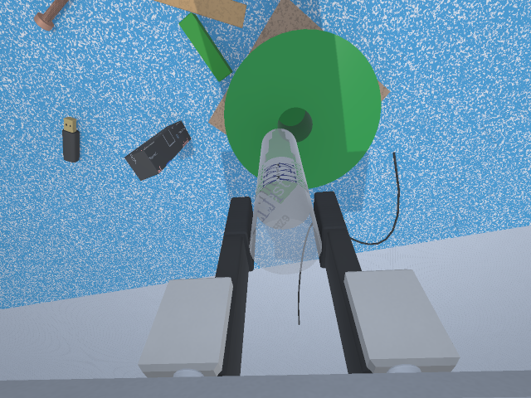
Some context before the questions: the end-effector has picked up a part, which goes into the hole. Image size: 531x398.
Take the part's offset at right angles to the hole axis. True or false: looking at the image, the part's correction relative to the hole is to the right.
True
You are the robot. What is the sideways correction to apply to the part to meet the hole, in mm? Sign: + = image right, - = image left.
+13.7 mm
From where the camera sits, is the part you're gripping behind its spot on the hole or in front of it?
Behind
